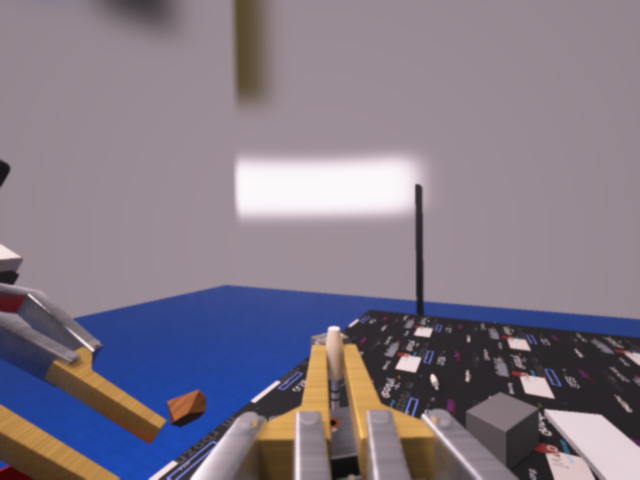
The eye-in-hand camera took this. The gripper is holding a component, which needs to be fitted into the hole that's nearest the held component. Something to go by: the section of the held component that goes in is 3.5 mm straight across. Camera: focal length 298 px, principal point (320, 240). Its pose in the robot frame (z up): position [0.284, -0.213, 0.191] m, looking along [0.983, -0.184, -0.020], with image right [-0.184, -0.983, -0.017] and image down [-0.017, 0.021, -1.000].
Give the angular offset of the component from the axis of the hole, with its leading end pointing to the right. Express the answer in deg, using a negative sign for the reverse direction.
0

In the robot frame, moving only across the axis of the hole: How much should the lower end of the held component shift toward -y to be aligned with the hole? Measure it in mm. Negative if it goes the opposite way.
-3.0

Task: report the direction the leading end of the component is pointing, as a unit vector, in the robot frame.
[0.00, 0.00, -1.00]

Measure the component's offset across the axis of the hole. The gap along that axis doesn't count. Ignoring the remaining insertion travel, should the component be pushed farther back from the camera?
No.

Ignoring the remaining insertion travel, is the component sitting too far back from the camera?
Yes.

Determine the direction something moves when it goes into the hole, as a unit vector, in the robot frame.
[0.00, 0.00, -1.00]

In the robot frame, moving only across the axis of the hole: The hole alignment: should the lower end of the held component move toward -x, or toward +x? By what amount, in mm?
5.8 mm -x
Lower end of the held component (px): (335, 409)
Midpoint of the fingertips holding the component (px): (334, 356)
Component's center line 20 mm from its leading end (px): (334, 362)
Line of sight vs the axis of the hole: 57 degrees
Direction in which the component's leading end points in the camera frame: [0.02, 1.00, 0.02]
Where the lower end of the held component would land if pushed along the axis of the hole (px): (335, 413)
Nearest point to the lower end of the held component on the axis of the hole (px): (331, 418)
